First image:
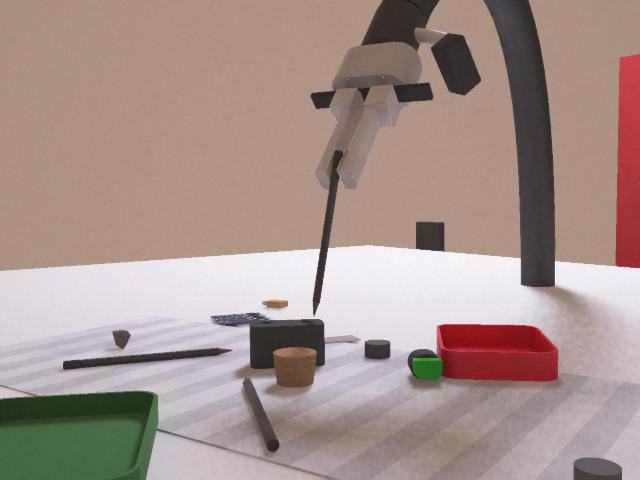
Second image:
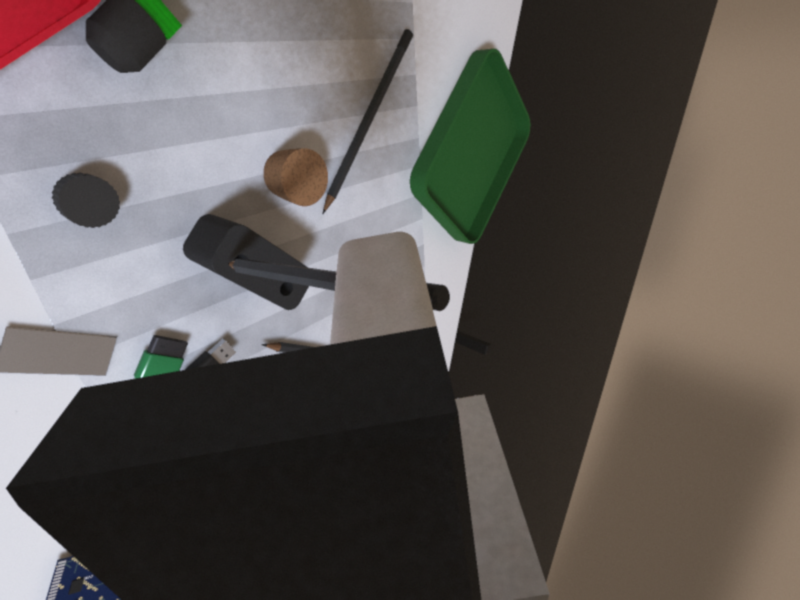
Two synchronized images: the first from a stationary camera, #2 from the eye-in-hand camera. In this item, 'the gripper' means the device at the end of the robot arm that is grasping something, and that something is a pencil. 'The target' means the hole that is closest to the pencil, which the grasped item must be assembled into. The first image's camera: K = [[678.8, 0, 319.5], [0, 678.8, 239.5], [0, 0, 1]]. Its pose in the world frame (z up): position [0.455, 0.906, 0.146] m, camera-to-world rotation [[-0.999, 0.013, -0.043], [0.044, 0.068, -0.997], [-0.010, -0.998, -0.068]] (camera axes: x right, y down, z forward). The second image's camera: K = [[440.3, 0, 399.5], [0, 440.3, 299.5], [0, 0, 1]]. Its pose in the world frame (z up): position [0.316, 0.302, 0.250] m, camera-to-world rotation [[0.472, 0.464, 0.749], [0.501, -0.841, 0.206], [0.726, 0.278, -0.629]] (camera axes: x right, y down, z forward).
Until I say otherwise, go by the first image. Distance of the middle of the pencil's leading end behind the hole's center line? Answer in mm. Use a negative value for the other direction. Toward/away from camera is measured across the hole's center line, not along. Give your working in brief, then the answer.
The first image: leading end at (313, 316), hole at (305, 321)
The second image: leading end at (228, 263), hole at (241, 262)
Let g be the gap along the axis, d the offset away from the first image's camera, and s the offset to the right in the first image
s ≈ 7.3 mm
In the first image it looks 3.9 mm out along the axis: 0.98 g + 0.19 d = 3.9
In the second image it looks 3.1 mm across the axis (down is positive): 0.98 d - 0.2 s = 3.1
Solving: g = 3.1 mm, d = 4.7 mm
So: 4.7
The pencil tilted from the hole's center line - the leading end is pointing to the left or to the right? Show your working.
Leading end at (313, 316)
50 mm back along its center line: (322, 261)
If it were straight, that would be at (313, 259)
The difference has a component of 9.0 px to the right
At about 1.16 px/mm, that's 9.0 / 1.16 = 7.8 mm
Its tail end leans asin(7.8 / 50) = 9° that way, so its leading end points to the left
So: Left
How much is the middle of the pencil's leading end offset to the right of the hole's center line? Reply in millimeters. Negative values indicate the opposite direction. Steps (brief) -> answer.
Leading end at (313, 316), hole at (305, 321)
Gap along the axis ≈ 3.1 mm
Pushed straight in, it lands at (313, 320)
Its miss has a component of 8.4 px to the right
Scale that way ≈ 1.15 px/mm
Offset = 8.4 / 1.15 = 7.3 mm
So: 7.3
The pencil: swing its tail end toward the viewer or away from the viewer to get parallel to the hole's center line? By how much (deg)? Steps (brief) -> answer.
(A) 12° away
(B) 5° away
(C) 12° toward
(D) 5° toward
If it were straight, the pencil would be seen about 80° from end-on
It's seen about 75° from end-on
Its tail end leans 80 - 75 = 5° toward the viewer, so its leading end points away from the viewer
So: B
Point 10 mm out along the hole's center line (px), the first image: (305, 309)
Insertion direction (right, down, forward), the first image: [0.01, 1.00, 0.07]
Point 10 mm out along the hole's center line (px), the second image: (250, 267)
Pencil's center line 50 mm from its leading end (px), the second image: (275, 271)
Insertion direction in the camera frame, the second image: [-0.73, -0.28, 0.63]
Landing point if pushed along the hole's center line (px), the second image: (225, 262)
